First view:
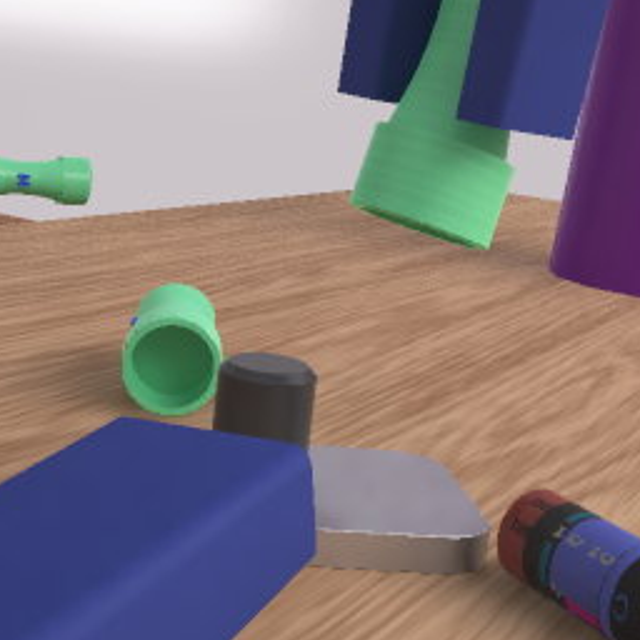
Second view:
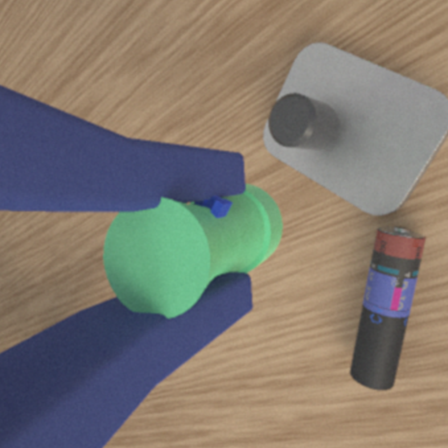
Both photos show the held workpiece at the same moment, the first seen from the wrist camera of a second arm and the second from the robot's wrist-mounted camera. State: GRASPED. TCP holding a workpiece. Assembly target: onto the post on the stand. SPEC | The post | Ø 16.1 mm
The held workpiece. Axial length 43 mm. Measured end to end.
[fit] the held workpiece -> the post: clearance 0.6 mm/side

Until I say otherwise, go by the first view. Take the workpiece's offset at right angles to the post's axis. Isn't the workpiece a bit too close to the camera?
Yes

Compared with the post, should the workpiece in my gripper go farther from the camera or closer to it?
It should go farther from the camera.

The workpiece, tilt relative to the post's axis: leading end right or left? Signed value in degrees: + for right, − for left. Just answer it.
-13

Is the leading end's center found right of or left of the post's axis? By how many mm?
Right, 20.0 mm

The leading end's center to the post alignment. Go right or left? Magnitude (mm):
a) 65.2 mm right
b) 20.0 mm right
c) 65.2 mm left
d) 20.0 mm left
d

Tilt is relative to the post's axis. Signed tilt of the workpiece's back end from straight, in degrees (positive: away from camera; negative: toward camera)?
+10°

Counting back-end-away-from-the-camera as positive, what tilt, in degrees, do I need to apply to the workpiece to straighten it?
-10 degrees
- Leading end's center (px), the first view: (417, 227)
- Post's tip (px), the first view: (268, 362)
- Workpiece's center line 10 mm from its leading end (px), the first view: (439, 161)
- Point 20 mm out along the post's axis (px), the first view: (282, 241)
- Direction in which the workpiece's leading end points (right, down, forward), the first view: [-0.34, 0.94, -0.09]
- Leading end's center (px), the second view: (242, 224)
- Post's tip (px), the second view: (289, 119)
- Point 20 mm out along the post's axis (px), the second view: (253, 110)
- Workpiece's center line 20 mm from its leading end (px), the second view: (212, 236)
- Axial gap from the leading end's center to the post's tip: 27.4 mm
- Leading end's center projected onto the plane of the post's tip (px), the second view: (292, 216)
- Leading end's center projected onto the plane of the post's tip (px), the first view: (395, 414)

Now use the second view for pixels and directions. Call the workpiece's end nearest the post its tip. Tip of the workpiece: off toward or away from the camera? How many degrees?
Away, 16°

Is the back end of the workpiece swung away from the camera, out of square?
No

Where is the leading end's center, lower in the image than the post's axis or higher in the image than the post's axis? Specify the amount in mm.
Lower, 28.9 mm

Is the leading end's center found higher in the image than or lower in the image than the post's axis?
Lower
